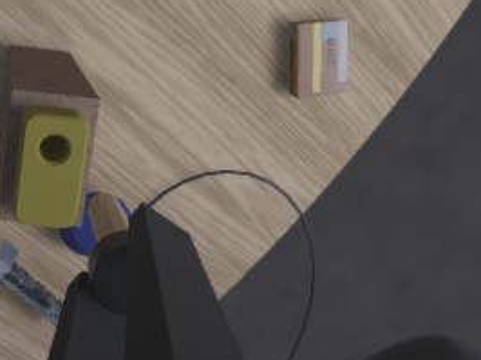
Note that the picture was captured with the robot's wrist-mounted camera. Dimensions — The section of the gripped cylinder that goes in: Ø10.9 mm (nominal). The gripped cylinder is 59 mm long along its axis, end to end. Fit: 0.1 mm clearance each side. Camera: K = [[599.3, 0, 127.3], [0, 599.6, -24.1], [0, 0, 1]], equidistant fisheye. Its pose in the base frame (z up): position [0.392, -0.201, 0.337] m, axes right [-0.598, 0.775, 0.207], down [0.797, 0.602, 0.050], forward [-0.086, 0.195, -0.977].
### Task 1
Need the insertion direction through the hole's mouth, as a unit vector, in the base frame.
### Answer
[0.00, 0.00, -1.00]
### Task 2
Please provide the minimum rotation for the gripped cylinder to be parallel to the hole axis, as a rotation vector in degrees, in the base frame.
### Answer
[-6, 4, 0]
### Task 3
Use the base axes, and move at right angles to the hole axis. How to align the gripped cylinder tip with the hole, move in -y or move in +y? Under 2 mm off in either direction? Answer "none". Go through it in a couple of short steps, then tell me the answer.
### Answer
Move right ≈ -9.9 mm, along [-0.81, 0.59, 0.00]
Move away from the camera ≈ -14.8 mm, along [0.59, 0.81, 0.00]
y: -9.9 × 0.59 + -14.8 × 0.81 = -17.8 mm
So: -y
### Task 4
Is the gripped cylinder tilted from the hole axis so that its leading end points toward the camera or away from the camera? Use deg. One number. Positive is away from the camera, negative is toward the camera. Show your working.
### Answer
Leading end at x=103, y=207
30 mm back along its center line: x=116, y=239
If it were straight, that would be at x=121, y=249
The difference has a component of 10.8 px toward the camera
At about 2.9 px/mm, that's 10.8 / 2.9 = 3.7 mm
Its tail end leans asin(3.7 / 30) = 7° that way, so its leading end points away from the camera
So: 7
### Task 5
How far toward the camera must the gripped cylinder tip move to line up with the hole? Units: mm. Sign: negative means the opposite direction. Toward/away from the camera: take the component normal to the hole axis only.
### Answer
14.8
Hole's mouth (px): x=53, y=149
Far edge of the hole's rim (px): x=58, y=162
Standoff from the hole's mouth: 30.2 mm
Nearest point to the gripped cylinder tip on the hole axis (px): x=62, y=179
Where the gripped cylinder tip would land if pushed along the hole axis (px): x=90, y=175
